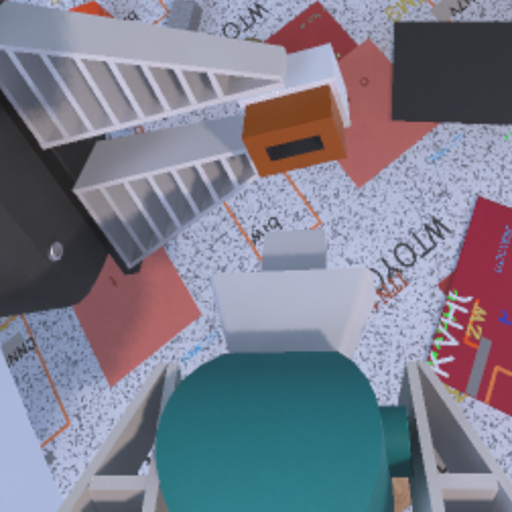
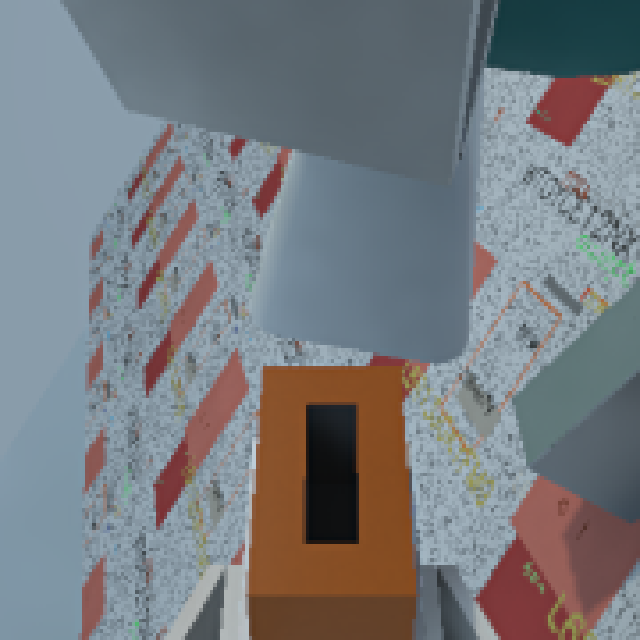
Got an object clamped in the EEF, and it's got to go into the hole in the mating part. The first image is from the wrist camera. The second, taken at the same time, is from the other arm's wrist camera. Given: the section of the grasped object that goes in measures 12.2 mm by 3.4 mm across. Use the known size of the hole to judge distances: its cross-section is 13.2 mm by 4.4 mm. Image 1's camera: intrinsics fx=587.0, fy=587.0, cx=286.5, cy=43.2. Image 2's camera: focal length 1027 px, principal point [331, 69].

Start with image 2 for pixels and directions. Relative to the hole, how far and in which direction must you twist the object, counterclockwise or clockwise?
Twist it 9° counterclockwise.

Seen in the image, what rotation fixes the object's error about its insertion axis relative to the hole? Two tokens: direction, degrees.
anticlockwise 9

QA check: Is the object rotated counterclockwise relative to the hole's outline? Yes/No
No

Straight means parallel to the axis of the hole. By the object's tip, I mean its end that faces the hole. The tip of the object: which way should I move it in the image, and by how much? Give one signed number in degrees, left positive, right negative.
-4°

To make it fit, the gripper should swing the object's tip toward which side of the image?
Right

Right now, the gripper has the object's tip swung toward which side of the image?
Left

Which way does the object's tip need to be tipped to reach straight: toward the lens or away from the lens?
Toward the lens, by 4°.

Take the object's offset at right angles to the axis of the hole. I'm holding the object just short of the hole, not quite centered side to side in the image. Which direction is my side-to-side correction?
Leftward.

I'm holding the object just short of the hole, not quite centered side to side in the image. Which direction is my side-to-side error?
Rightward.

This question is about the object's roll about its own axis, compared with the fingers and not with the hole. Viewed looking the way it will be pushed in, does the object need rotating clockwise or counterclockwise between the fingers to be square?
clockwise

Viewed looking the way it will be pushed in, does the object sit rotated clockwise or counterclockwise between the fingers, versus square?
counterclockwise

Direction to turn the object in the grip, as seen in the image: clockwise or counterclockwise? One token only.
clockwise
